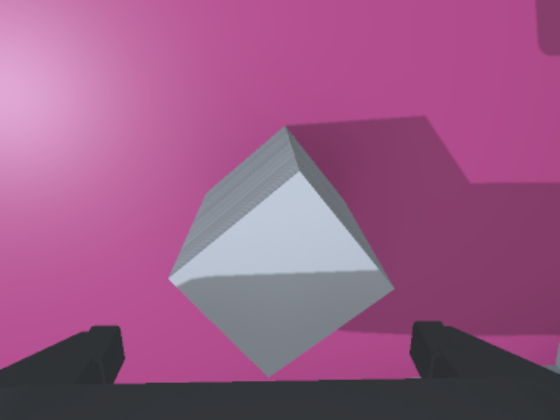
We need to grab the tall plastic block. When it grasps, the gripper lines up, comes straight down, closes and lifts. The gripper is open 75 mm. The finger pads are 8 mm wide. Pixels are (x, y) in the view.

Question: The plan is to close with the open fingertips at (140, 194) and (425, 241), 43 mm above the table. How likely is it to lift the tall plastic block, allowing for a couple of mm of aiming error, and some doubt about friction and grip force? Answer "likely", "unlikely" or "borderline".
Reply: borderline
